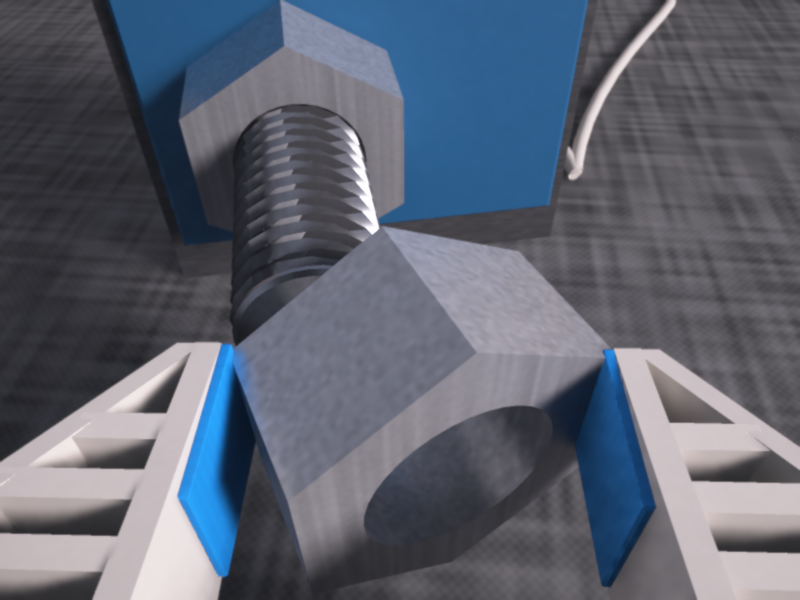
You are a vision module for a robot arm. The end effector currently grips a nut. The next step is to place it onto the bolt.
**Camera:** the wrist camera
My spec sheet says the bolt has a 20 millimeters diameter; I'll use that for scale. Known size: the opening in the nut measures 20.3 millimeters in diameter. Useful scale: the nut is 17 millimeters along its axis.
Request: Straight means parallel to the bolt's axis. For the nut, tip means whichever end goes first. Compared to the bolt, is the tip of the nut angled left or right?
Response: Left.
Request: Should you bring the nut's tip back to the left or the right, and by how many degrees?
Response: The right, 17°
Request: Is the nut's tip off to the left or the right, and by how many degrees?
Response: The left, 17°
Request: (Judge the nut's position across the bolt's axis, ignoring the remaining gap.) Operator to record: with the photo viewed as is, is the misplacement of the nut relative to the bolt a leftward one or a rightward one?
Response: Rightward
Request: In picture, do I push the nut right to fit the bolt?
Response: No
